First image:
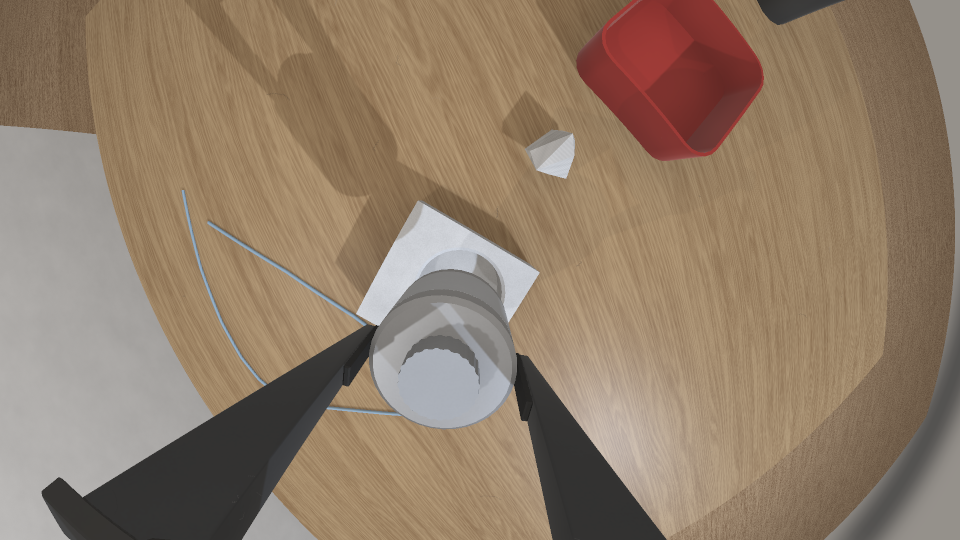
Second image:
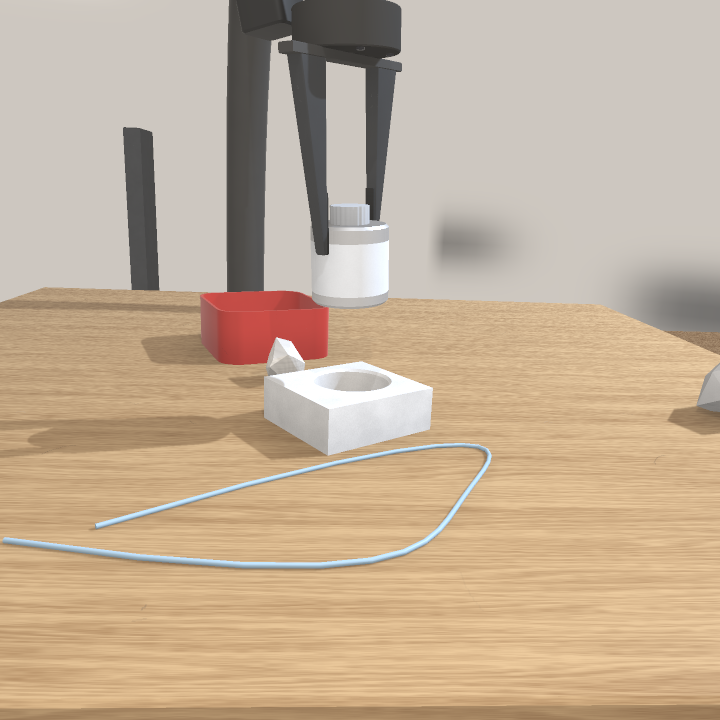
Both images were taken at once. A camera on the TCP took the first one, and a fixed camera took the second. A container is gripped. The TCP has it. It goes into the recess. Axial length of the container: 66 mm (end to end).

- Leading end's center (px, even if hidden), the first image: [451, 322]
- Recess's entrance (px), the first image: [459, 293]
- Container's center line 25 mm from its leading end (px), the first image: [447, 340]
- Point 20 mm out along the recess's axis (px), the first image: [460, 301]
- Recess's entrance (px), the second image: [351, 379]
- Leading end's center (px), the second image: [350, 300]
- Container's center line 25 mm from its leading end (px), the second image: [349, 265]
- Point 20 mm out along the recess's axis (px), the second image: [352, 353]
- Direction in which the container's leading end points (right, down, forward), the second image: [0.00, 0.95, 0.32]
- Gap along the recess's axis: 59.4 mm
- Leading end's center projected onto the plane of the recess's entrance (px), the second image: [347, 381]
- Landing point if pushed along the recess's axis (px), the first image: [450, 292]

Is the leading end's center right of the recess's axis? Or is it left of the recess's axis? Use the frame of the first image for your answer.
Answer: Left

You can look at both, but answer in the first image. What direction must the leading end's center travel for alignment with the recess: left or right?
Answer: Right

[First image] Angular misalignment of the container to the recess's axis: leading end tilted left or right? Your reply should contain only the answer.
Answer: Right

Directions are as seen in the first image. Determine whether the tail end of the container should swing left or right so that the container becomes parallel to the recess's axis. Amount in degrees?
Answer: 4° right
